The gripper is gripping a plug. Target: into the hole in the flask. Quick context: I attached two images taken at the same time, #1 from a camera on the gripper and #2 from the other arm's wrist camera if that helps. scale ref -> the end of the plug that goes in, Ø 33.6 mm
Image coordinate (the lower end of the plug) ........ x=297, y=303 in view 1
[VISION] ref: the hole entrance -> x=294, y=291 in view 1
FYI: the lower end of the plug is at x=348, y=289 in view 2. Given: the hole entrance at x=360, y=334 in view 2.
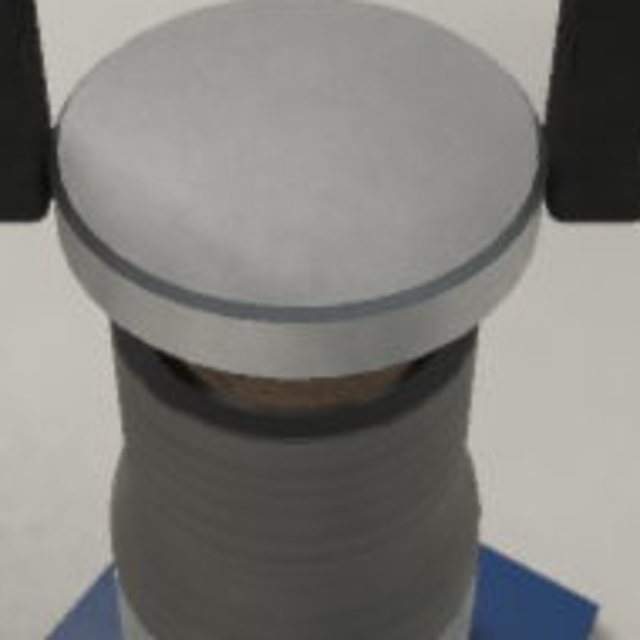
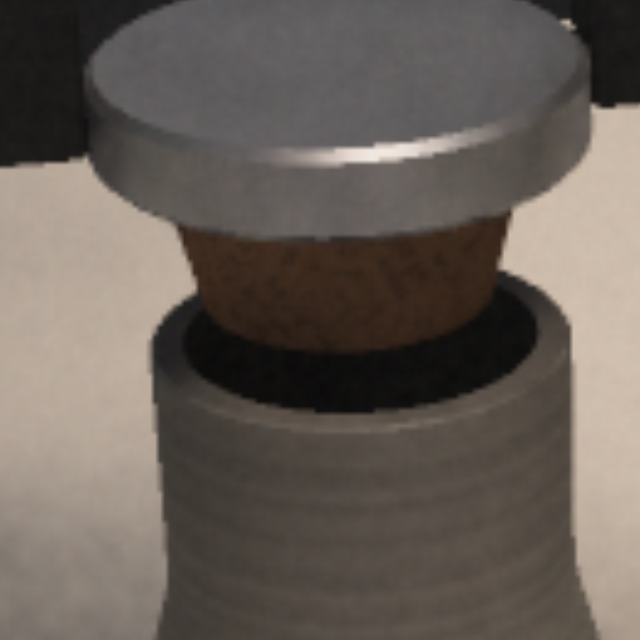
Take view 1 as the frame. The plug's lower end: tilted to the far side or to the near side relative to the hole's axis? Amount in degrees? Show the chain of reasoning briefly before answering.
If it were straight, the plug would be seen about 43° from end-on
It's seen about 43° from end-on
Its top leans 43 - 43 = 0°
So: 0 degrees
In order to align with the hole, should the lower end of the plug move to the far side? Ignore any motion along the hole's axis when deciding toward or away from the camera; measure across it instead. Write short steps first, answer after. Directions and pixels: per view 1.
View 1: lower end at x=297, y=303, hole at x=294, y=291
View 2: lower end at x=348, y=289, hole at x=360, y=334
Let g be the gap along the axis, d the offset away from view 1's camera, and s the offset to the right in view 1
s ≈ 0.4 mm
In view 1 it looks -1.2 mm out along the axis: 0.69 g + 0.72 d = -1.2
In view 2 it looks 4.3 mm out along the axis: 0.91 g - 0.42 d - 0.07 s = 4.3
Solving: g = 2.8 mm, d = -4.3 mm
So: yes
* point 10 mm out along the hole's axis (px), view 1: x=294, y=224
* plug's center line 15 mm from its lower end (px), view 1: x=297, y=197
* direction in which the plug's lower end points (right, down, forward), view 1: [0.01, 0.78, 0.63]
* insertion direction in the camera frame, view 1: [0.01, 0.78, 0.63]
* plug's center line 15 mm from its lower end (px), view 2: x=340, y=142
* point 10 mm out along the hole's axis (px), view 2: x=356, y=237
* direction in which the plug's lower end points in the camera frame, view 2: [0.02, 0.86, 0.51]
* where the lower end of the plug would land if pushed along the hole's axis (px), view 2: x=349, y=316
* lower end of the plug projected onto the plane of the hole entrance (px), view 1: x=297, y=321
